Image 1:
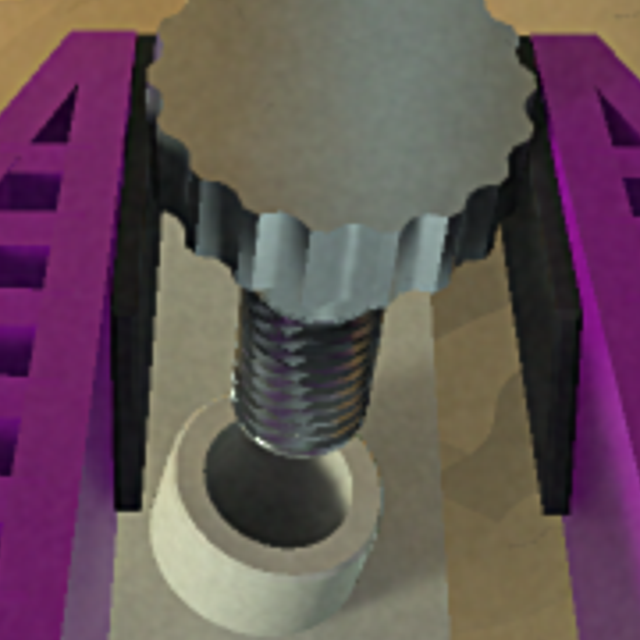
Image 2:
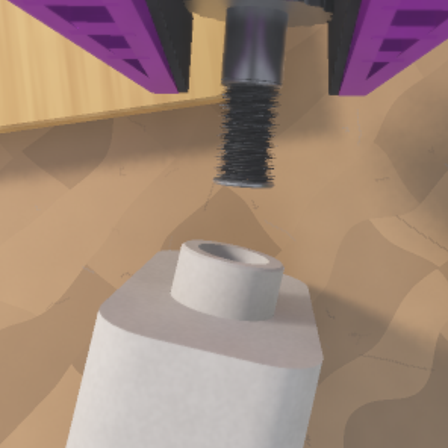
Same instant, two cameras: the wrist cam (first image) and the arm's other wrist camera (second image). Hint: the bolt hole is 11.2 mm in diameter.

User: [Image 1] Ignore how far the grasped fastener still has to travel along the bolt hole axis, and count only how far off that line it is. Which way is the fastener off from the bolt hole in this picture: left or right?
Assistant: left
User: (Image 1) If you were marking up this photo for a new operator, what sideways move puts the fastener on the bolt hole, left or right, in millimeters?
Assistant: Right, 0.7 mm
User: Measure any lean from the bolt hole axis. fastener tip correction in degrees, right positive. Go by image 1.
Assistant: -8
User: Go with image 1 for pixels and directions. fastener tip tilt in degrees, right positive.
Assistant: 8
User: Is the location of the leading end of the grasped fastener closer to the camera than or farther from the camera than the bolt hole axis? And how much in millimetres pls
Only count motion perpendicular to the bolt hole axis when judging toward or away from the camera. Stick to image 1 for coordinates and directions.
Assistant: closer, 0.8 mm
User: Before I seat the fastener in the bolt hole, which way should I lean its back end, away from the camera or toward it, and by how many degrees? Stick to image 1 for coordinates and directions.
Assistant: Away from the camera, by 3 degrees.
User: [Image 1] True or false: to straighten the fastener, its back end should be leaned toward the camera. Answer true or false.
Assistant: false
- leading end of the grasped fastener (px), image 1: (299, 400)
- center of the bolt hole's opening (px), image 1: (278, 479)
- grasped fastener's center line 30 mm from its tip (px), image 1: (336, 121)
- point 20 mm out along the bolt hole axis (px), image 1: (342, 317)
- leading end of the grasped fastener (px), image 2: (243, 185)
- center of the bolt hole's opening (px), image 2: (233, 253)
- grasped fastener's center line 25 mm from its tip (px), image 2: (256, 24)
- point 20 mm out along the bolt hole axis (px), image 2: (262, 127)
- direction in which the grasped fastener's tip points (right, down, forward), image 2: [-0.08, 1.00, -0.04]
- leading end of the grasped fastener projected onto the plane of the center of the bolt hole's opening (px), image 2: (227, 252)
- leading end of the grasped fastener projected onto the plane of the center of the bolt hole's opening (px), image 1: (266, 484)
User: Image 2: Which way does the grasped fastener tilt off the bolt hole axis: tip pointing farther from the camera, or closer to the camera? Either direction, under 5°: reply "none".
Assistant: none
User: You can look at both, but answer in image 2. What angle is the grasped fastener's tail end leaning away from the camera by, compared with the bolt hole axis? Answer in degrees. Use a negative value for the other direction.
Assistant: 0
